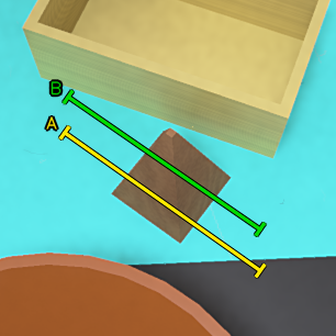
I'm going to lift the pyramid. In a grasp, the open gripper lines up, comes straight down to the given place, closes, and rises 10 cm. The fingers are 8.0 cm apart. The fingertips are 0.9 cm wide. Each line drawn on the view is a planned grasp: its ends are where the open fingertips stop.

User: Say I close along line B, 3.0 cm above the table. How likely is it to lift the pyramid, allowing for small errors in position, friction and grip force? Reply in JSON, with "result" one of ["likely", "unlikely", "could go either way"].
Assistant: {"result": "likely"}
